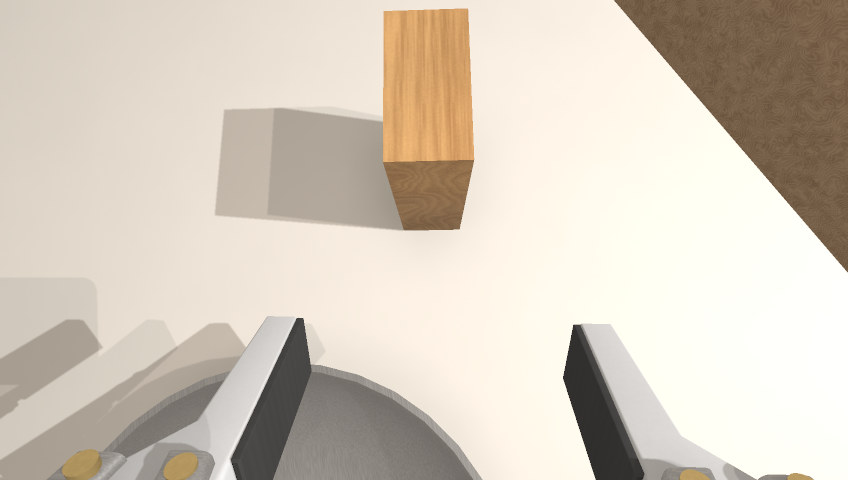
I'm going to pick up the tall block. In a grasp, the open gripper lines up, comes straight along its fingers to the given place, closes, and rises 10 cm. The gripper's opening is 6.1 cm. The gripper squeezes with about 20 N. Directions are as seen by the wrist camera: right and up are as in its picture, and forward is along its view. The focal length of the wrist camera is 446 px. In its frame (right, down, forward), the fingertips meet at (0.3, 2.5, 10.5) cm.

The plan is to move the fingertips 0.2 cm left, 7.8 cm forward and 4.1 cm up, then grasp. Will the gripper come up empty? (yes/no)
yes
